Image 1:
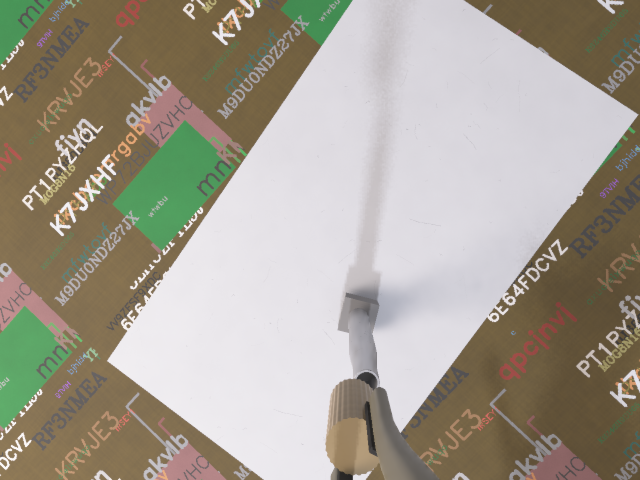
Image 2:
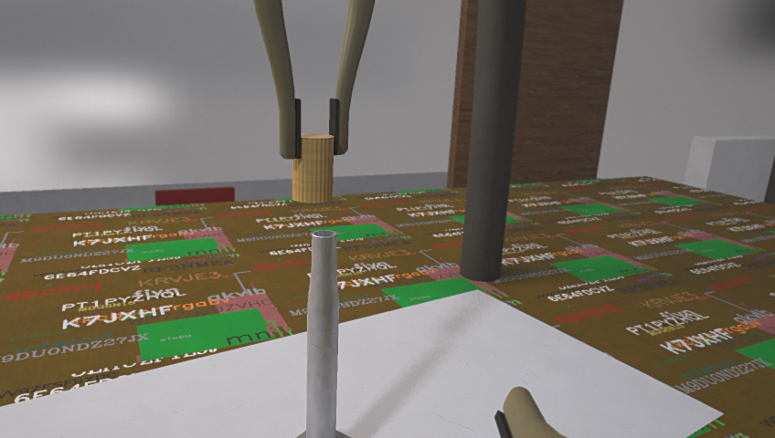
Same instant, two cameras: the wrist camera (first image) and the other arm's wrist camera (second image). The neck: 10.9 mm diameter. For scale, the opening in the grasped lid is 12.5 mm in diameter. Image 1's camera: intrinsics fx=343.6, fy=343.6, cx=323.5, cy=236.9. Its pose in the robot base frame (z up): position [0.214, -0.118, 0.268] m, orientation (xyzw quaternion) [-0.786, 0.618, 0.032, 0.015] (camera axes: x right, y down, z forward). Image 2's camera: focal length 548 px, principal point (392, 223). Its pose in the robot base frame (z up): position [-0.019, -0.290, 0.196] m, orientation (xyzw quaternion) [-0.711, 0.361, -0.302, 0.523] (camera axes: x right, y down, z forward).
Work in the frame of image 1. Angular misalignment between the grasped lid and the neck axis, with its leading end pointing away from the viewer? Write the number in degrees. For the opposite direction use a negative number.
0
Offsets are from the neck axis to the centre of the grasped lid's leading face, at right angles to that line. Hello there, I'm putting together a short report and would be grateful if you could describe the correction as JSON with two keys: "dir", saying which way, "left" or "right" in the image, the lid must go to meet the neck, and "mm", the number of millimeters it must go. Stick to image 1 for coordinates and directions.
{"dir": "right", "mm": 5.8}
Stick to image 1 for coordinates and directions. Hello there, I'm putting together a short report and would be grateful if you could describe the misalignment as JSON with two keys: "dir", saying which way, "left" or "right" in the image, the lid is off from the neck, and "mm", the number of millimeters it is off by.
{"dir": "left", "mm": 5.8}
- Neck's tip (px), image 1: (366, 382)
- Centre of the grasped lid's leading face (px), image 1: (353, 401)
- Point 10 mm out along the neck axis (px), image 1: (368, 394)
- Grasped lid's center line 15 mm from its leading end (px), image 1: (353, 423)
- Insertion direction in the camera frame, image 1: [0.07, -0.02, 1.00]
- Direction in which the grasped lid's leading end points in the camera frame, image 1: [0.07, -0.02, 1.00]
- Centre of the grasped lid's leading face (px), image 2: (312, 198)
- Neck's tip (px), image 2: (324, 233)
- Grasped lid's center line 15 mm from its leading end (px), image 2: (312, 163)
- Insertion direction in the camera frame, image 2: [-0.05, 0.96, 0.27]
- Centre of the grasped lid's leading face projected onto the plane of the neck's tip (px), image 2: (312, 231)
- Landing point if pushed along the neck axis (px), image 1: (352, 383)
